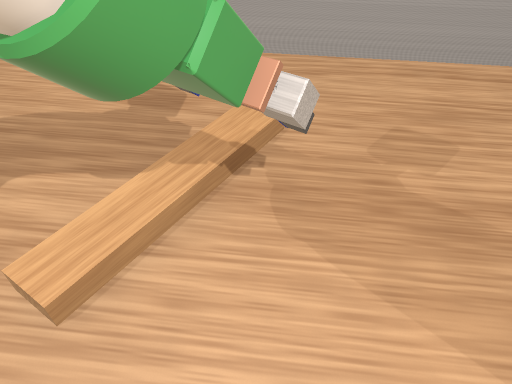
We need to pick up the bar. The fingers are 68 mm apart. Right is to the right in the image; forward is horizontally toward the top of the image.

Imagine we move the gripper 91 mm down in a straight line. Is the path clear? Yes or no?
No
